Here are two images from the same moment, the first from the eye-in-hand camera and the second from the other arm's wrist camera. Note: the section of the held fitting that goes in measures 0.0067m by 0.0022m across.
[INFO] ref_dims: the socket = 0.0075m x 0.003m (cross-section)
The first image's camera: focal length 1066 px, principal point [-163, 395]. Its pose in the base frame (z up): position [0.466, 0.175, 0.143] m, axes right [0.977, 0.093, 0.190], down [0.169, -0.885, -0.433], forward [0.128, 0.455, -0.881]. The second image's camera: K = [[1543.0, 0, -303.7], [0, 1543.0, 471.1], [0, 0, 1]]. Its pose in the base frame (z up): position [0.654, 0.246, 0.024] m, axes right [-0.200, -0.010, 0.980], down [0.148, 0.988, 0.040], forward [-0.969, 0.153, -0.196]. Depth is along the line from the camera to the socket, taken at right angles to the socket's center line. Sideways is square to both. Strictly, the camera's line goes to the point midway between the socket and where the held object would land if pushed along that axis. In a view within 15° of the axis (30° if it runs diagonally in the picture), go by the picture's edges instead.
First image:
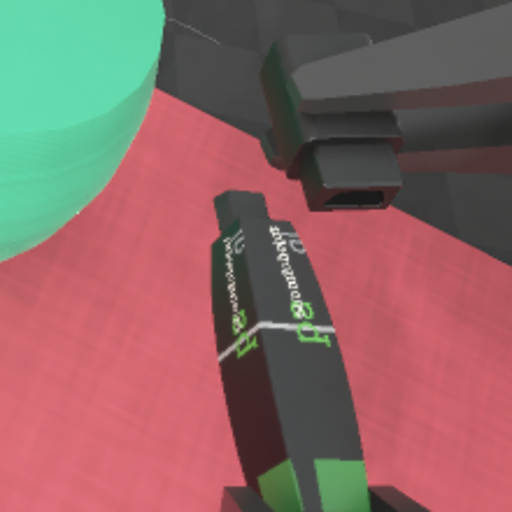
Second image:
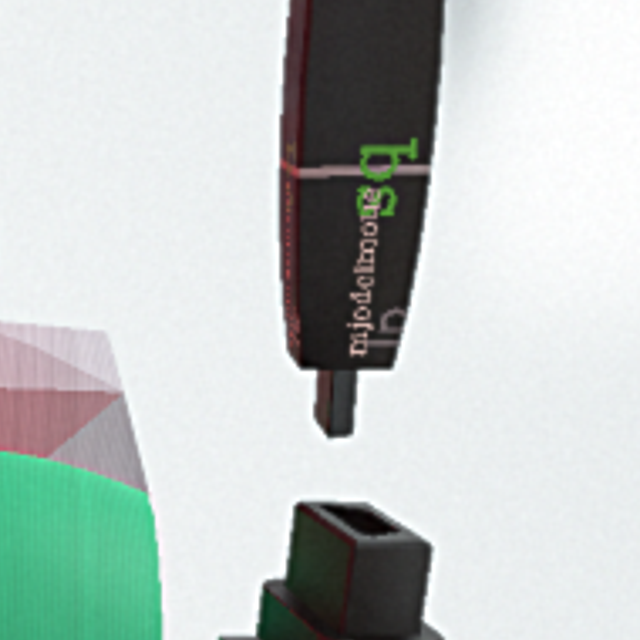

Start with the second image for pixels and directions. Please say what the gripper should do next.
Tilt the held fitting's back end 3 degrees to the right and 2 degrees away from the viewer, pivoting on its leading end. Turn it 13 degrees anticlockwise, as seen from its back end. Move the held fitting 2.6 mm to the right and 16.8 mm toward the viewer. Then slide it straight in.
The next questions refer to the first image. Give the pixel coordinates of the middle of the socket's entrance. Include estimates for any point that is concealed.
[356, 198]
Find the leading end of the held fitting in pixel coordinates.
[241, 195]
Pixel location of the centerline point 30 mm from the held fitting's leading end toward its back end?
[292, 423]
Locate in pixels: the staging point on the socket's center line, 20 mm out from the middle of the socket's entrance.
[397, 334]
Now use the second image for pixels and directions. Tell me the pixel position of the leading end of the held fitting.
[334, 428]
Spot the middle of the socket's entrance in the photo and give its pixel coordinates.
[361, 519]
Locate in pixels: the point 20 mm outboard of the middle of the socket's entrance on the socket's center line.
[401, 226]
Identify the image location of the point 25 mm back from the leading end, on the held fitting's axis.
[356, 102]
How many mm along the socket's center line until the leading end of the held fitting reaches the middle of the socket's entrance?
2.6 mm
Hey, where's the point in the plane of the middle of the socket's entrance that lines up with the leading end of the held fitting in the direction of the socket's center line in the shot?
[330, 460]
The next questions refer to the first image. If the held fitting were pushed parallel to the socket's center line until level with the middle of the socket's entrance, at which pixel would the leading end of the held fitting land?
[237, 179]
